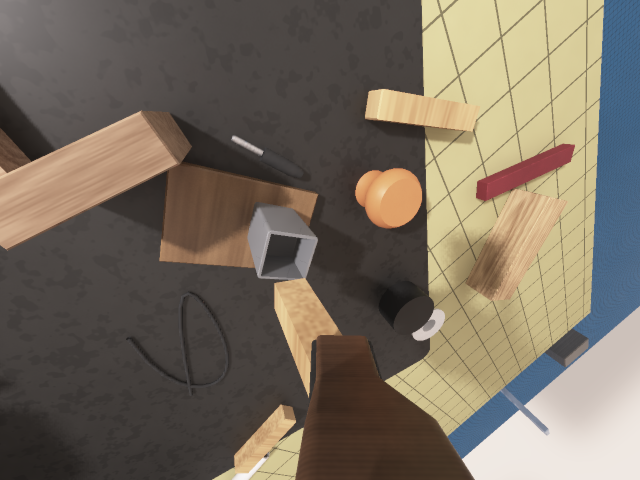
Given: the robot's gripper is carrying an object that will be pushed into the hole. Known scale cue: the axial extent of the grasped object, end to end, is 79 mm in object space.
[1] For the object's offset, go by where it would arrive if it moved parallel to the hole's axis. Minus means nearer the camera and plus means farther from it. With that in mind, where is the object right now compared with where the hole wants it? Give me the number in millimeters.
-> +18.3 mm
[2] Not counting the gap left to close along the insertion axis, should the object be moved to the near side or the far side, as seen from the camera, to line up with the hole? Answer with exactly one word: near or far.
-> near
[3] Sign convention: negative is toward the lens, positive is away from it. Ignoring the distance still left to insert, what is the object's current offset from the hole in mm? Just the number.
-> 18.3
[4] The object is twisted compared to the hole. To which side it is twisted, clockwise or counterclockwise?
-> Counterclockwise
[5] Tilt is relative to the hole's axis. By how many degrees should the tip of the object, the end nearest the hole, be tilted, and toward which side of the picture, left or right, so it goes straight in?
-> 3° to the right
